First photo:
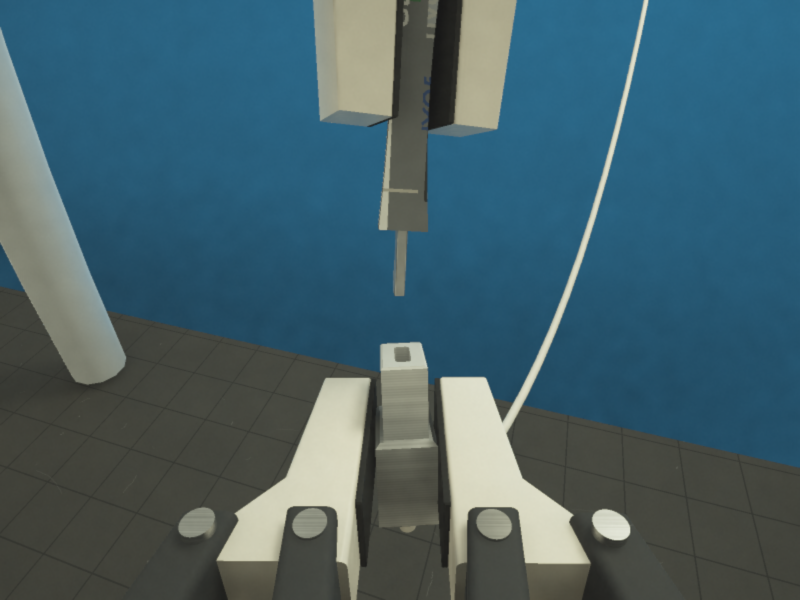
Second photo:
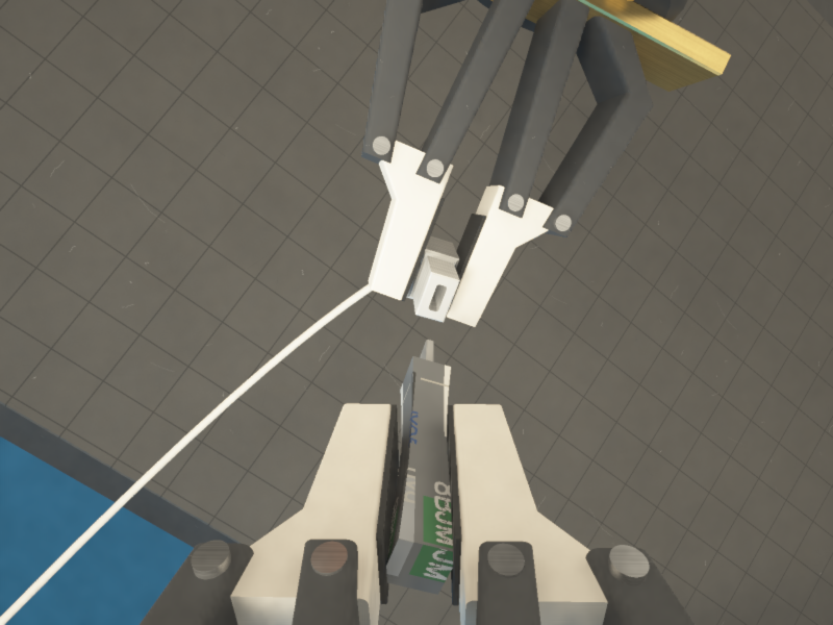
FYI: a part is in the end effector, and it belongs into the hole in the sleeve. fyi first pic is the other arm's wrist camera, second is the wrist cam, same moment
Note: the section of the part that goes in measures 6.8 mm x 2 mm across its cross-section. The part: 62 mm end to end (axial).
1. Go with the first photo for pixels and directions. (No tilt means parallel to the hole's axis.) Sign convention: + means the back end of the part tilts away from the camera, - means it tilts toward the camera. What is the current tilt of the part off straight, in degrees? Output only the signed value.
+3.5

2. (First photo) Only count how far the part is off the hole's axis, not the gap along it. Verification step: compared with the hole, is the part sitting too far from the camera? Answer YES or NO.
YES

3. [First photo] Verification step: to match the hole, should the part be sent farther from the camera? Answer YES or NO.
NO

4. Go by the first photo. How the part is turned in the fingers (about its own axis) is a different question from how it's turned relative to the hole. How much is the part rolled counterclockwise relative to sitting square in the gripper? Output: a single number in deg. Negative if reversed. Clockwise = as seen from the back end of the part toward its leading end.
-18.4

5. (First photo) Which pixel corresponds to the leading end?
(398, 293)

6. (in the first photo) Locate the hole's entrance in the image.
(402, 354)

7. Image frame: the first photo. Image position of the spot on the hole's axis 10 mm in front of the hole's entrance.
(400, 301)

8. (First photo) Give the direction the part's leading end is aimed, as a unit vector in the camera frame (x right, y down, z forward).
[-0.05, 0.98, 0.19]

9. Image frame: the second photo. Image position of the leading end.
(426, 350)

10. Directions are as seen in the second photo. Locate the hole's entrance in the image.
(437, 298)

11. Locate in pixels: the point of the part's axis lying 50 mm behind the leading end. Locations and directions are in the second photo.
(421, 504)

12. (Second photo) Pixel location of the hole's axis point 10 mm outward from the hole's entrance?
(441, 314)

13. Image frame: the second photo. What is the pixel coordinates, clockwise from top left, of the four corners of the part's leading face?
(426, 338), (434, 340), (425, 361), (418, 359)

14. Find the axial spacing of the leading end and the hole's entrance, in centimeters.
0.88 cm

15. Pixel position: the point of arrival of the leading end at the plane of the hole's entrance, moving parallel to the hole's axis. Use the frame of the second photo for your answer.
(423, 334)

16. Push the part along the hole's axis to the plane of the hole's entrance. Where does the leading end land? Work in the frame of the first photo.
(399, 334)
